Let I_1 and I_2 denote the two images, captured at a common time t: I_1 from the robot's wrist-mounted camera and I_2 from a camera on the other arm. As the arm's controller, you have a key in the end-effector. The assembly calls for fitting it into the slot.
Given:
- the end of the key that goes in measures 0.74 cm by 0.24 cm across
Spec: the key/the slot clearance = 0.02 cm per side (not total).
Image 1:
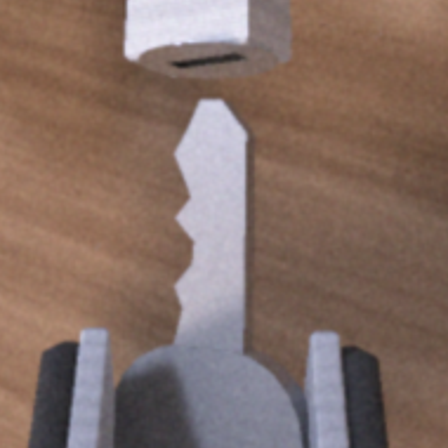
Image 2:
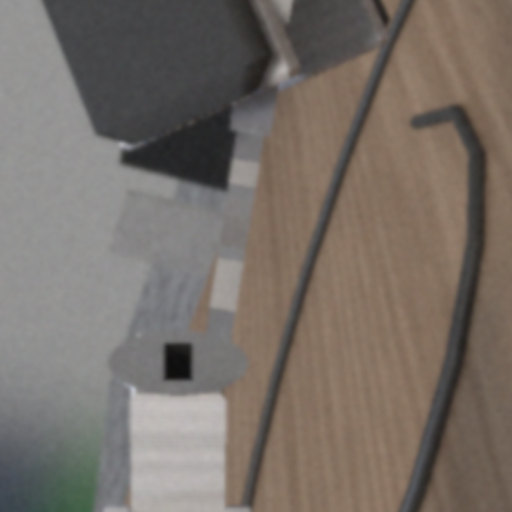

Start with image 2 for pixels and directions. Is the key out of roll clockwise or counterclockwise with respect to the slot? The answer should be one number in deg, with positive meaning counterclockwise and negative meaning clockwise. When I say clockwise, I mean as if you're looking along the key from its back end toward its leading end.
-7

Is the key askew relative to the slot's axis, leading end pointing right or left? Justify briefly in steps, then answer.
Leading end at [218, 338]
20 mm back along its center line: [250, 137]
If it were straight, that would be at [219, 130]
The difference has a component of 30.3 px right
At about 10.97 px/mm, that's 30.3 / 10.97 = 2.8 mm
Its back end leans asin(2.8 / 20) = 8° that way, so its leading end points left
=> left

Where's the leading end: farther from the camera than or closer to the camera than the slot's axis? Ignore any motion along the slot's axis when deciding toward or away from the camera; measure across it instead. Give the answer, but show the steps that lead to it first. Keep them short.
Image 2: leading end at [218, 338], slot at [178, 361]
Image 1: leading end at [215, 101], slot at [207, 60]
Let g be the gap along the axis, d the offset away from image 2's camera, and s the offset to the right in image 2
s ≈ 3.8 mm
In image 2 it looks 2.0 mm out along the axis: 0.9 g + 0.43 d - 0.01 s = 2.0
In image 1 it looks 0.9 mm across the axis (right is positive): 0.86 d + 0.51 s = 0.9
Solving: g = 2.8 mm, d = -1.2 mm
=> closer

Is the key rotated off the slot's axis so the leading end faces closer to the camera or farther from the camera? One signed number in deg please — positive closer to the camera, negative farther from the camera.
-5

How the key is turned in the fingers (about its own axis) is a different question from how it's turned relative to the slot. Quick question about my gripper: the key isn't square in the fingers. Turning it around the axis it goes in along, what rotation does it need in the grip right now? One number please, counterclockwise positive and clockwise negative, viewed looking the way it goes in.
-24°

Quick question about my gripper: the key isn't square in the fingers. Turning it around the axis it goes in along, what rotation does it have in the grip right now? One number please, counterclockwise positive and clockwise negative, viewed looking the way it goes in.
24°

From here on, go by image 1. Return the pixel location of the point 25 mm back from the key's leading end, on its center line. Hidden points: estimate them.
[209, 387]

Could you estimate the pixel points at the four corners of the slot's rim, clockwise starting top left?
[165, 62], [235, 52], [250, 59], [181, 69]

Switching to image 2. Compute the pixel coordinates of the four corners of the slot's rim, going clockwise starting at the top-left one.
[164, 343], [191, 343], [193, 381], [163, 381]

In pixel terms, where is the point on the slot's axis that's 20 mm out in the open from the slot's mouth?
[178, 157]

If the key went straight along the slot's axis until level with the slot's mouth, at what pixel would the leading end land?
[218, 368]

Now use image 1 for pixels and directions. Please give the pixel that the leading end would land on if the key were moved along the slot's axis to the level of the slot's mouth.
[216, 71]
